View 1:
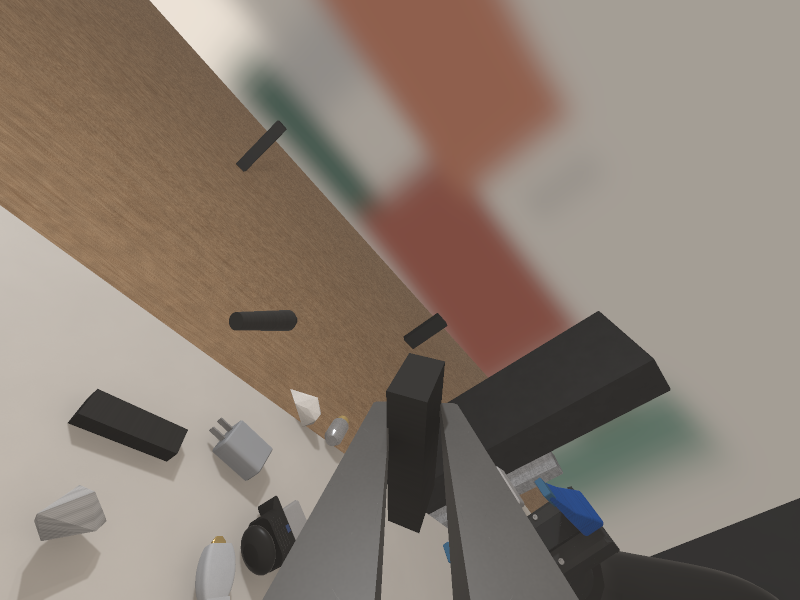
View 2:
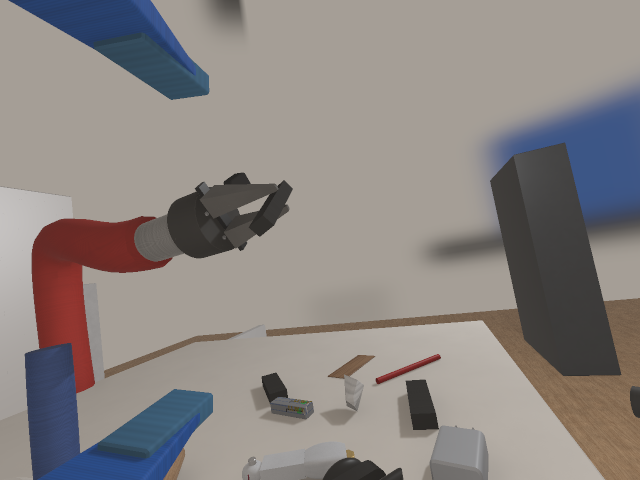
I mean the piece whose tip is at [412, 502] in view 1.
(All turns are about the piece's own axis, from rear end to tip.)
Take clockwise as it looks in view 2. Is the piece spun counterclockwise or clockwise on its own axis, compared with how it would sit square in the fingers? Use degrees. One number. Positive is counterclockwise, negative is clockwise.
+20
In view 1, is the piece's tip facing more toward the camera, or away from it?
Away
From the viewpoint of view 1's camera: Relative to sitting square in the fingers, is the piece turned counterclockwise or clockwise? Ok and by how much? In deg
Clockwise, 20 degrees
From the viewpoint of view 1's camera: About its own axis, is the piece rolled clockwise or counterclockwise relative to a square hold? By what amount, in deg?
Clockwise, 20 degrees
